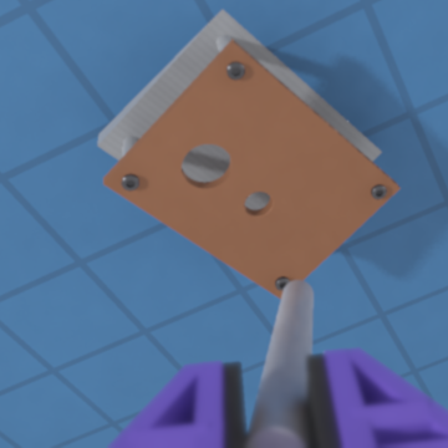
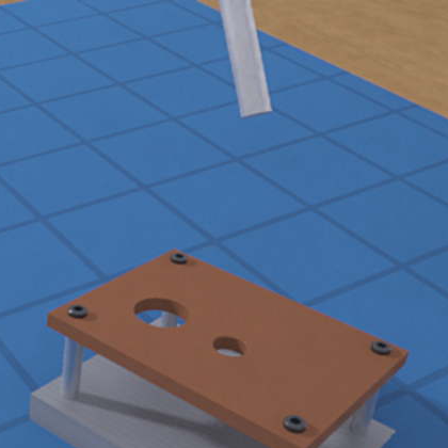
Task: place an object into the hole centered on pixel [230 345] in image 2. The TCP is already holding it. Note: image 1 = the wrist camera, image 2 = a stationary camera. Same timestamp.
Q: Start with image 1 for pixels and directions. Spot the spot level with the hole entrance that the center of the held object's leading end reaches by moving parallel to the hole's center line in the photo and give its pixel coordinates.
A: (256, 174)

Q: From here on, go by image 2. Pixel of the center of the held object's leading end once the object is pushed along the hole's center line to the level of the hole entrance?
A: (219, 322)

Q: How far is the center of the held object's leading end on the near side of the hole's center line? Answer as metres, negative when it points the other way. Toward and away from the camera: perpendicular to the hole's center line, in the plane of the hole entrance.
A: -0.0103

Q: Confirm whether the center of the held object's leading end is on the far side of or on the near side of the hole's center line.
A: Far side

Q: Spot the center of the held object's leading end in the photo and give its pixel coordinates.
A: (256, 114)

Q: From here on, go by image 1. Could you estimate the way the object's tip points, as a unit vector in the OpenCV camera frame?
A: [0.04, 0.01, 1.00]

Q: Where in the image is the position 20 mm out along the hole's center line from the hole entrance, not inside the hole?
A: (270, 241)

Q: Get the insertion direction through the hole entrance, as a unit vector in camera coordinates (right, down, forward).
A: [-0.22, -0.44, 0.87]

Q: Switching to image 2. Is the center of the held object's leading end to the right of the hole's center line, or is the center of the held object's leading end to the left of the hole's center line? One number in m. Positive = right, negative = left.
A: -0.0039

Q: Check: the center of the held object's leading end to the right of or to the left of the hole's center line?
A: Left

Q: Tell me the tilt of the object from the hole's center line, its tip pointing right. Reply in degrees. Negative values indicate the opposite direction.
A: 21.2

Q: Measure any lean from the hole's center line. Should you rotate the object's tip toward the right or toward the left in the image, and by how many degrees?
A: Toward the left, 21.2°

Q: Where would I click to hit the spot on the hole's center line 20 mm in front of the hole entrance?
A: (243, 276)

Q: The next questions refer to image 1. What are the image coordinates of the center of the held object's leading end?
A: (298, 295)

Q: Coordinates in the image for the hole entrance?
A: (258, 204)

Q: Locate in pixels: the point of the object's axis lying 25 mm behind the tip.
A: (293, 325)

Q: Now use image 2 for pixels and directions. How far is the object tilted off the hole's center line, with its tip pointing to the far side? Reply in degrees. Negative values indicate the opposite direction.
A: -23.2

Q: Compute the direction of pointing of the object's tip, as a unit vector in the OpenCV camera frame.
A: [0.19, 0.98, 0.02]
